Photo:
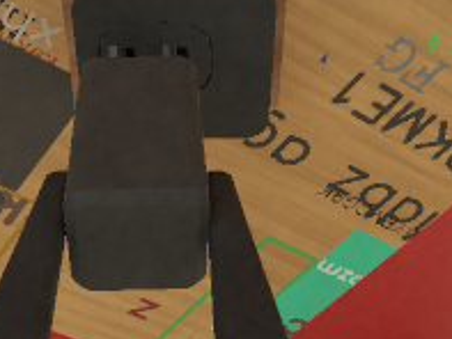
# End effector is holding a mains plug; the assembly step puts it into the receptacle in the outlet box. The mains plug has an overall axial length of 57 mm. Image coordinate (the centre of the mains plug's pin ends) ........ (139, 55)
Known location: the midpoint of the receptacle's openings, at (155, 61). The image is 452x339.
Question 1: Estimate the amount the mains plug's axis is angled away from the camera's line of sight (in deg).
36
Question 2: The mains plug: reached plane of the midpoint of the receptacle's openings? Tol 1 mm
yes
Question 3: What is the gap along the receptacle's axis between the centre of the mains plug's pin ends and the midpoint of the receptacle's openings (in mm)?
0
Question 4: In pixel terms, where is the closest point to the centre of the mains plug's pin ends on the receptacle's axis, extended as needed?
(155, 62)
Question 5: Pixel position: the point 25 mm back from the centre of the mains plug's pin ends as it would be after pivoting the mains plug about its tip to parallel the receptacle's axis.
(135, 123)
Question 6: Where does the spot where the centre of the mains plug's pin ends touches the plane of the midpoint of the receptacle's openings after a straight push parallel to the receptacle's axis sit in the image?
(139, 54)
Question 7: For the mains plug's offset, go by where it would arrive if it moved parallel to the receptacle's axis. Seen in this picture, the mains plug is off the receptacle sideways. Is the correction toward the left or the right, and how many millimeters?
Toward the right, 4 mm
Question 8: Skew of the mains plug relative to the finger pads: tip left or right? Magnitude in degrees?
2° left
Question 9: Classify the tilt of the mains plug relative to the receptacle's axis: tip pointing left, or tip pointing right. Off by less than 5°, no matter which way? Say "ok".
ok
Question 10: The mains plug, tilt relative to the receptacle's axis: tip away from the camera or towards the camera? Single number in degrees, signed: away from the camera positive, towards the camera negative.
-1
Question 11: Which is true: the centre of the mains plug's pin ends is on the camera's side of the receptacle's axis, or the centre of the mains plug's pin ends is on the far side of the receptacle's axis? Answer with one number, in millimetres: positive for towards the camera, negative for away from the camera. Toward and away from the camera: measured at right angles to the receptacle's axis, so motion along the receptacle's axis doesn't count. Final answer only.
+2
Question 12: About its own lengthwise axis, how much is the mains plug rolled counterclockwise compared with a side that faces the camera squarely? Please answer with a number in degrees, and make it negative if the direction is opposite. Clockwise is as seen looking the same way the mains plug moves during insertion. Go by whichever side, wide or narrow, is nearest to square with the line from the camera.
+2
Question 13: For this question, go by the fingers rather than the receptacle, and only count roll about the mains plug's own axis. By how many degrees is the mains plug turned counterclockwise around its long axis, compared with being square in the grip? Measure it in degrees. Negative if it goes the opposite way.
0
